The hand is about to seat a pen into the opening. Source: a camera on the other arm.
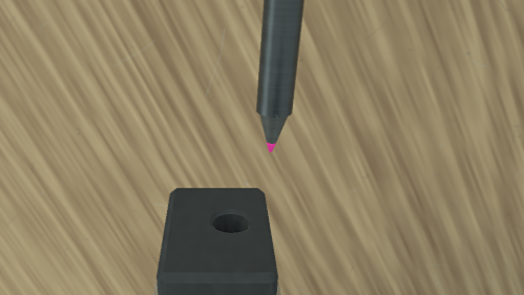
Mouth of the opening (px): (231, 220)
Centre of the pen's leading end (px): (270, 151)
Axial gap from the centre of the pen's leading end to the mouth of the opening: 18.8 mm
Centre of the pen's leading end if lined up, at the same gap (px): (232, 156)
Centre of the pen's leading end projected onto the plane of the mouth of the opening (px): (266, 214)
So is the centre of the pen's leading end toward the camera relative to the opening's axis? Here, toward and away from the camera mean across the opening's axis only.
No
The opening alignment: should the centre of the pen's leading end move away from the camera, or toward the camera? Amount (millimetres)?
3.5 mm toward
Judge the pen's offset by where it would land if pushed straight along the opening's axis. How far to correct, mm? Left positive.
9.4 mm
